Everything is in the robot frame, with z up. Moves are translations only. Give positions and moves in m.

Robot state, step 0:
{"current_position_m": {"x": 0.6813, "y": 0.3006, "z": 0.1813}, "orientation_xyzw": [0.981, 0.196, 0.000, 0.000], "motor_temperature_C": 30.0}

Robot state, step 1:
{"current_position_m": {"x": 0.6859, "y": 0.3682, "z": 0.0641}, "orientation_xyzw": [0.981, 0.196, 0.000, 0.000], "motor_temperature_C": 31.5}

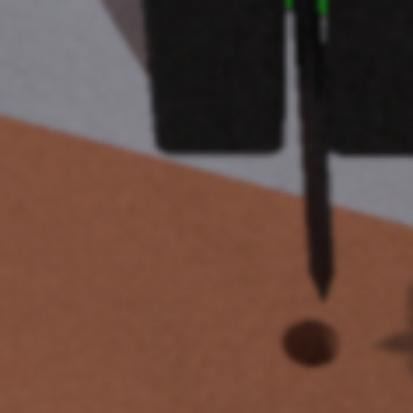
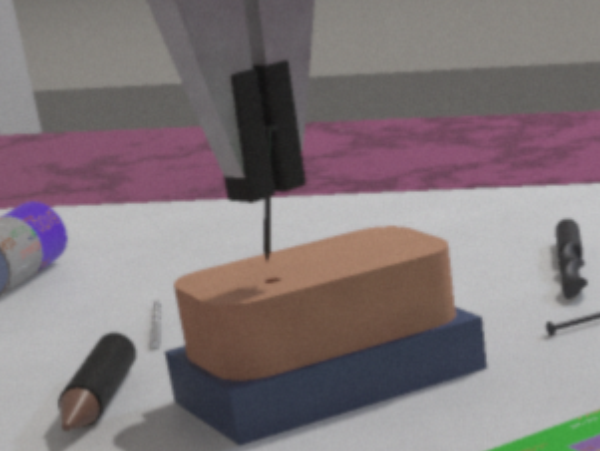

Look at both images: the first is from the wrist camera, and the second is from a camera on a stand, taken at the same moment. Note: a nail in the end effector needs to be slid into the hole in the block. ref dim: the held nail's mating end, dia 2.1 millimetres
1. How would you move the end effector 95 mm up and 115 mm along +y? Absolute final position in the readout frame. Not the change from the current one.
{"x": 0.6859, "y": 0.4832, "z": 0.1591}
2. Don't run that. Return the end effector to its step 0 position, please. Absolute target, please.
{"x": 0.6813, "y": 0.3006, "z": 0.1813}
